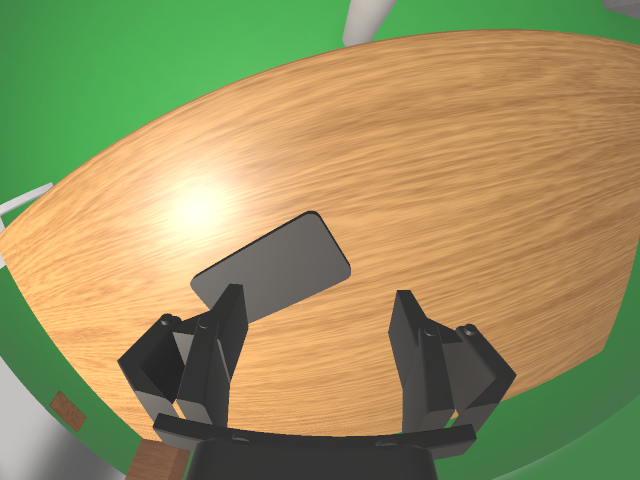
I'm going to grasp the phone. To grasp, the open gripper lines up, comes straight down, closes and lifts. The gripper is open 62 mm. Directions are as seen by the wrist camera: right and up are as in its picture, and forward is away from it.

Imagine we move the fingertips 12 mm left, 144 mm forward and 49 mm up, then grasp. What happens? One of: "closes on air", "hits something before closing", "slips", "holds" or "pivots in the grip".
slips
